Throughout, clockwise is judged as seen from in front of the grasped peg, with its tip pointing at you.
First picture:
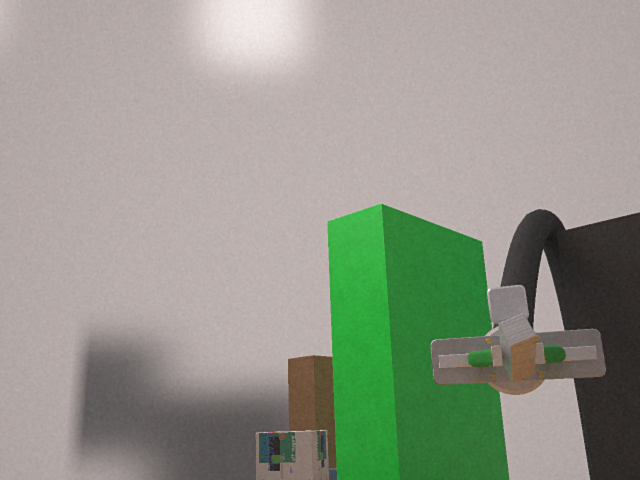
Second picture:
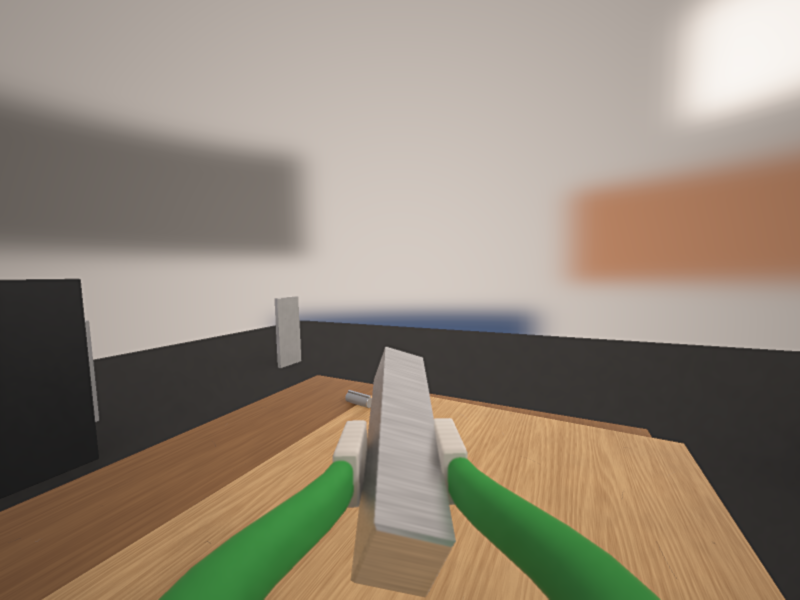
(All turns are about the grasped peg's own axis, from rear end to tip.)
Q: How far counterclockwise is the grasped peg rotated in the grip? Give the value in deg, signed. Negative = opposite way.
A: 20
